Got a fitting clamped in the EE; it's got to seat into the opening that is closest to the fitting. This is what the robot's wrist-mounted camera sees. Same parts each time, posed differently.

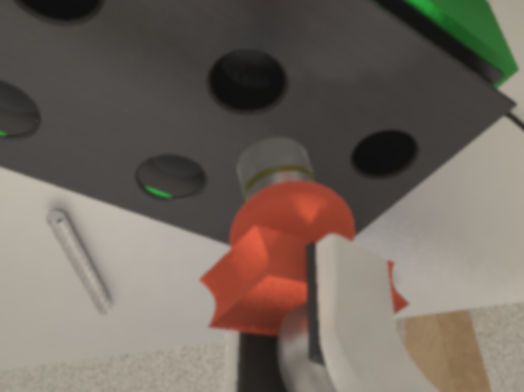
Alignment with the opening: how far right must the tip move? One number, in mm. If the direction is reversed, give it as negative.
-4
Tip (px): [271, 161]
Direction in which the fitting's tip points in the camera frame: [-0.25, -0.84, 0.48]

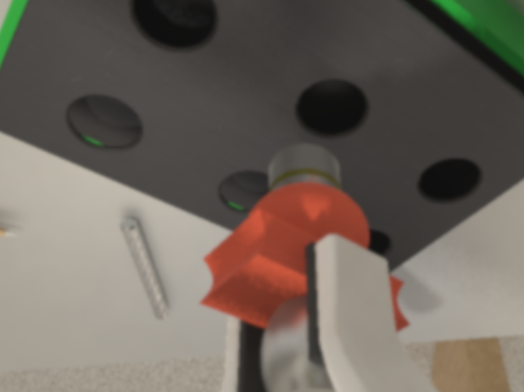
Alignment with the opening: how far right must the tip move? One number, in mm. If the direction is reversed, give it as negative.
8
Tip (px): [304, 168]
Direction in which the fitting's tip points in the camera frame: [-0.04, -0.81, 0.59]
